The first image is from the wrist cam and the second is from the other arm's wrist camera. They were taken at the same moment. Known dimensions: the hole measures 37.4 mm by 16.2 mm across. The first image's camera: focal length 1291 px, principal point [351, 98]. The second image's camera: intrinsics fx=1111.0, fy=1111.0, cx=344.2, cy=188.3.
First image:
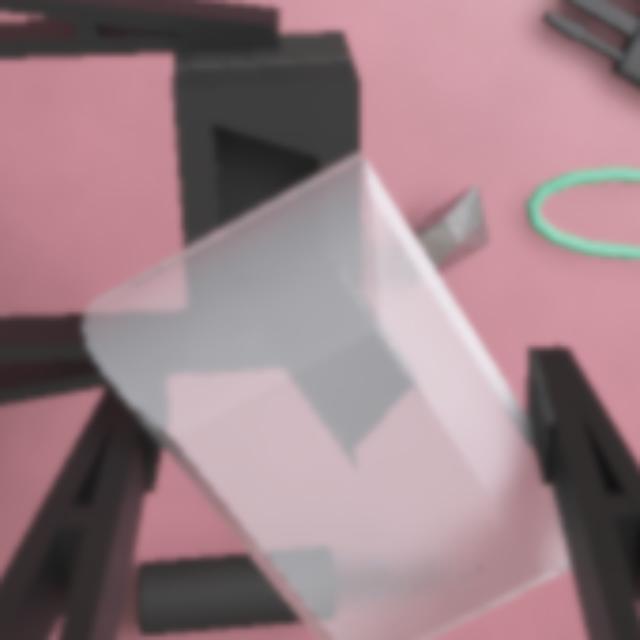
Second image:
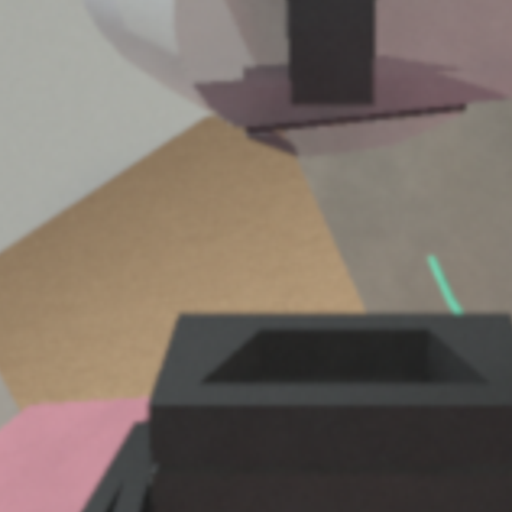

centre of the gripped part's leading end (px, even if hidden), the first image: [332, 319]
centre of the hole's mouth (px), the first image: [272, 233]
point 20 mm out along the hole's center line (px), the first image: [281, 301]
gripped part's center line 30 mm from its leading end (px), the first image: [360, 467]
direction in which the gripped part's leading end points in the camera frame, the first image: [-0.12, -0.39, 0.91]
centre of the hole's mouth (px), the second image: [344, 354]
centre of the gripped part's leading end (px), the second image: [337, 147]
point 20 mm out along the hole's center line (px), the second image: [344, 214]
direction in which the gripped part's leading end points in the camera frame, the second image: [-0.02, 0.95, 0.30]
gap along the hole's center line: 27.3 mm
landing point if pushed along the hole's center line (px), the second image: [337, 334]
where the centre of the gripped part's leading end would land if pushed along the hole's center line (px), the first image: [314, 224]
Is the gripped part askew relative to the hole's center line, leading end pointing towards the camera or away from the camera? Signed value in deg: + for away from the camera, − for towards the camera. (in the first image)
-1
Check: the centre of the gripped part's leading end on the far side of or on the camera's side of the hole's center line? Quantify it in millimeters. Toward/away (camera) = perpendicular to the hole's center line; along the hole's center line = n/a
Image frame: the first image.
camera's side, 0.3 mm
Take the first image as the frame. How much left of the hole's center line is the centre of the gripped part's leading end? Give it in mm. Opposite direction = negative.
-6.4
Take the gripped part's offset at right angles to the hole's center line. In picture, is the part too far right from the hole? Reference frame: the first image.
Yes
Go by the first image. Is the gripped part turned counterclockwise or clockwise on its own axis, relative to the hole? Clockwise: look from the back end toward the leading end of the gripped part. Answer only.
counterclockwise
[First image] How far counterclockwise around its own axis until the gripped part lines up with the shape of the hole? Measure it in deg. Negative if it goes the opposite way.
-28
